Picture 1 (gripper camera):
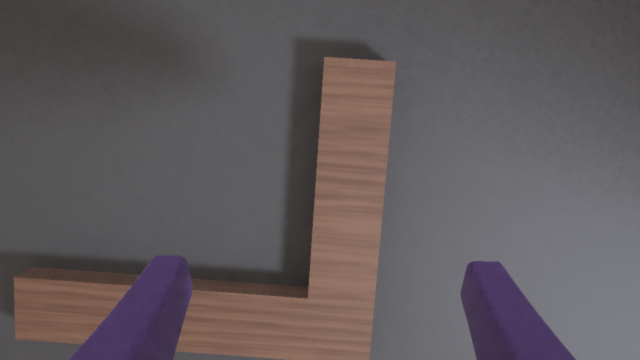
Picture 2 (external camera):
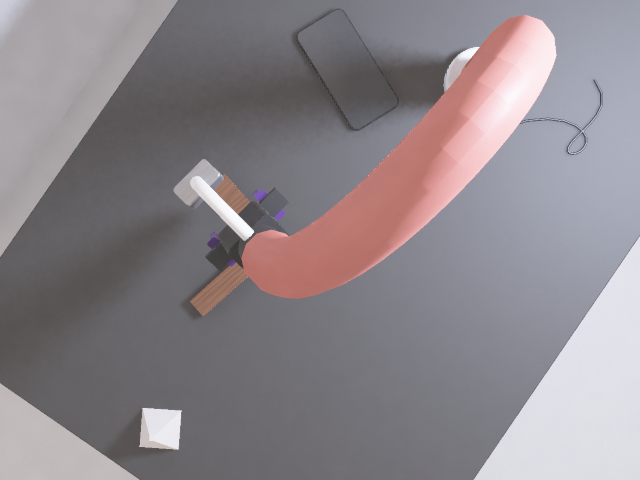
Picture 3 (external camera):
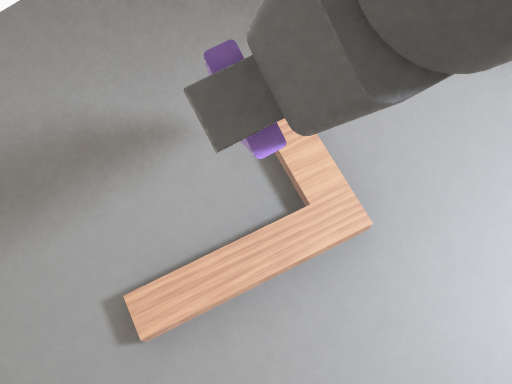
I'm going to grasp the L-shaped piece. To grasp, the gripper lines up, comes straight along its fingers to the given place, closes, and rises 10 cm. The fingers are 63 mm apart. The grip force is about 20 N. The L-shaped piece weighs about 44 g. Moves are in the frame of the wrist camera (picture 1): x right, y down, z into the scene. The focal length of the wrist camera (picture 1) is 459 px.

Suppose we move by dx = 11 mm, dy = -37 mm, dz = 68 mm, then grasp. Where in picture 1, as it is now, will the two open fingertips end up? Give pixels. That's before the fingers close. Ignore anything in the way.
(268, 140) and (435, 142)

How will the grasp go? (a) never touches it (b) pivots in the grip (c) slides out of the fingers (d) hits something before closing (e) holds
e
